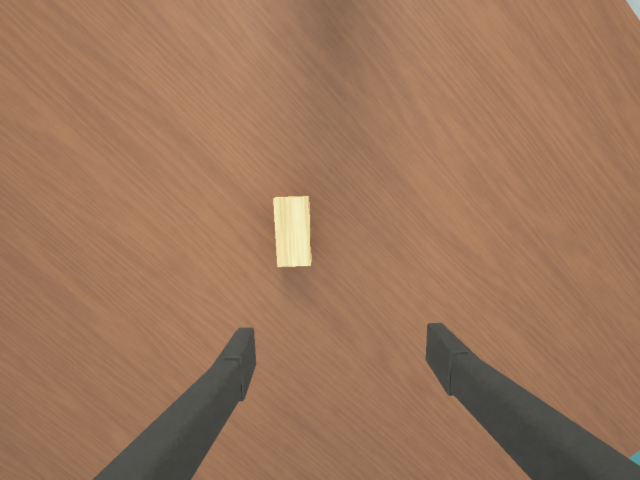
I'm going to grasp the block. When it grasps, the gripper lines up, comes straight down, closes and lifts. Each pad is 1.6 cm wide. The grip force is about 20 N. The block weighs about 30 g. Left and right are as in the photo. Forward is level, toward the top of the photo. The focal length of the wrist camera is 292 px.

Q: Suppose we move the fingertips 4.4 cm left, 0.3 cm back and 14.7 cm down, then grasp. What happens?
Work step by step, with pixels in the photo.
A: Open fingertips: (241, 266) and (323, 265)
Their height above the table: 1.3 cm
Way in: clear.
The fingers overlap it by 1.3 cm from their tips.
Width at the pads: 3.0 cm
Once gripped, the pads press on it about 5° from head-on.
Weight: about 30 g
Center of mass: (293, 230), 3.0 cm horizontally from the middle of where it's gripped
The pads can hold that.
Answer: It's held firmly, and lifts cleanly.

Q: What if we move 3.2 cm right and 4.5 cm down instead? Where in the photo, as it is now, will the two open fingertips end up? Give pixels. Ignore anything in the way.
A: (323, 306) and (451, 303)

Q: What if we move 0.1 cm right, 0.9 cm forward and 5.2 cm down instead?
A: (272, 288) and (397, 285)
